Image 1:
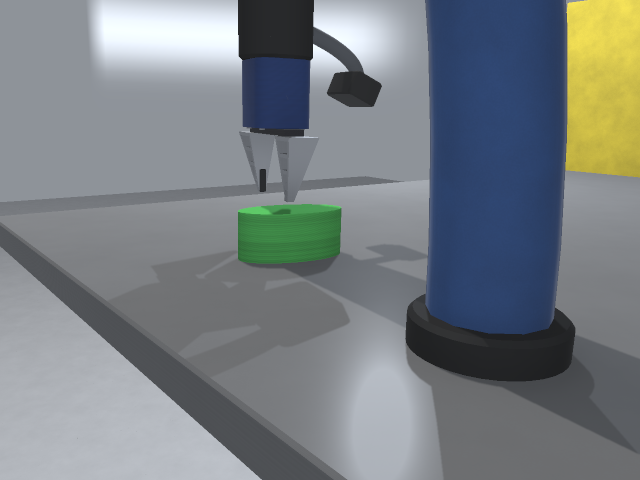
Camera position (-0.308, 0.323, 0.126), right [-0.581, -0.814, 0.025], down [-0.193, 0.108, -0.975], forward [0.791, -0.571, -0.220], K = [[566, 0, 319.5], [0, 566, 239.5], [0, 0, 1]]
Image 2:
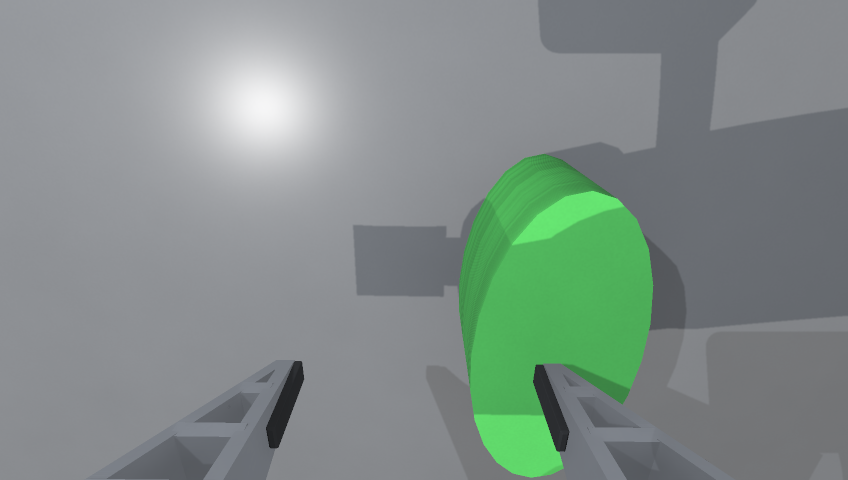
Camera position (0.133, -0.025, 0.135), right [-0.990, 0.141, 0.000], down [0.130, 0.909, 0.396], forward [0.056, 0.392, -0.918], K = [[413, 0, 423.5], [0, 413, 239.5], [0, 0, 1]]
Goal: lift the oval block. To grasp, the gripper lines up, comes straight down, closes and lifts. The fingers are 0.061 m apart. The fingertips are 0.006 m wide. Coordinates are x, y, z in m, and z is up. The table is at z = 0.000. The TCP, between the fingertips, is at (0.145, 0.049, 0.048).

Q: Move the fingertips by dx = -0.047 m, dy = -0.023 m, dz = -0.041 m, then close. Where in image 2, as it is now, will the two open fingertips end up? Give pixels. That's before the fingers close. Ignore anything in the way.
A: (458, 213) and (643, 216)

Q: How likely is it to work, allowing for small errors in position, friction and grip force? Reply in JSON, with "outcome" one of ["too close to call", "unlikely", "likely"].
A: {"outcome": "likely"}
